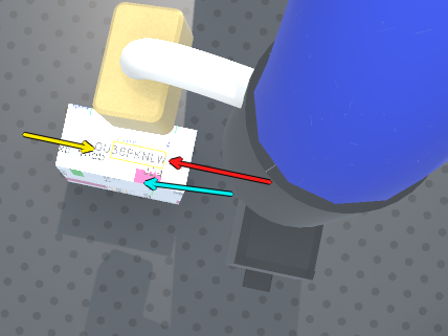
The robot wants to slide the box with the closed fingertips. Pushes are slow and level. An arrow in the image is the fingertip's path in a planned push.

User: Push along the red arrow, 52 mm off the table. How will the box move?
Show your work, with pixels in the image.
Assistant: The push goes from (269, 182) to (171, 161).
In the image, it goes mostly left.
The center of mass is at (127, 158). Projected to the push's height, it's at (127, 153).
The push's line passes through the center of mass.
Pushing left, through the center of mass, slides it with almost no turn.
Answer: It slides along with almost no turn.
